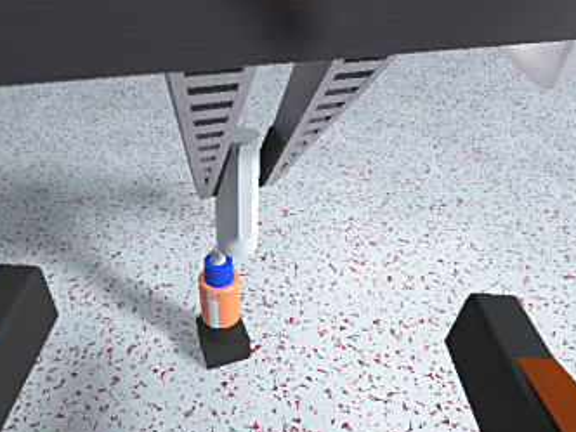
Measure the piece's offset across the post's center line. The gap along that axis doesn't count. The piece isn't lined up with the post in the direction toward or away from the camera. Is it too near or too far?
Too near
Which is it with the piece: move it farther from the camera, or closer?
Move it farther from the camera, 2.0 mm.
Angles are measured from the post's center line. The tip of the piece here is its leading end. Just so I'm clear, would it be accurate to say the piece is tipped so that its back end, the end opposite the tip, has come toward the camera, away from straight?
No
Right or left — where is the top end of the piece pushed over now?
It is pushed over to the right.
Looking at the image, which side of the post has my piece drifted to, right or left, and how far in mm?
Right, 7.7 mm
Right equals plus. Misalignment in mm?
7.7 mm
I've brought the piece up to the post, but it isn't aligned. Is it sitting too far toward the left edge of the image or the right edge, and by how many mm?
The right edge, 7.7 mm
